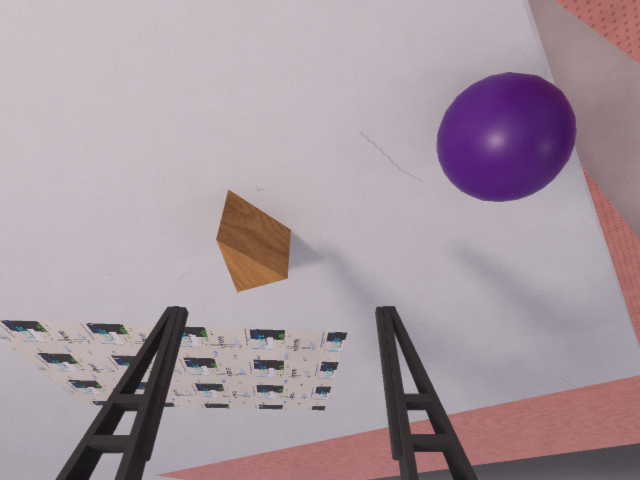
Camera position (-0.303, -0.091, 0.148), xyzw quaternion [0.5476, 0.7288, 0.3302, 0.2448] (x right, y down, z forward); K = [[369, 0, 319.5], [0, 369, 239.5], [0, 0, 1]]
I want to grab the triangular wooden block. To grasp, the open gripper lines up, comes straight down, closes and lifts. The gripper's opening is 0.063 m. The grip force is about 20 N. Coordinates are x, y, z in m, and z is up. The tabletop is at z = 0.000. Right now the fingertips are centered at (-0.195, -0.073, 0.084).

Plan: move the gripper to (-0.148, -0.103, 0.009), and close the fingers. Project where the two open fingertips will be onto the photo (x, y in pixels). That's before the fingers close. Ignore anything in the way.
(159, 224) and (275, 224)

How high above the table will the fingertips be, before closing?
0.009 m

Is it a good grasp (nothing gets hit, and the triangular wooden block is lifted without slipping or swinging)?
Yes.

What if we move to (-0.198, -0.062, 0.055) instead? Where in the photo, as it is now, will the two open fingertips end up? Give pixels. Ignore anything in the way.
(234, 245) and (396, 245)

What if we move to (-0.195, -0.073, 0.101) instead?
(174, 357) and (381, 356)

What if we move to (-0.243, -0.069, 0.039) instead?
(236, 117) and (429, 117)
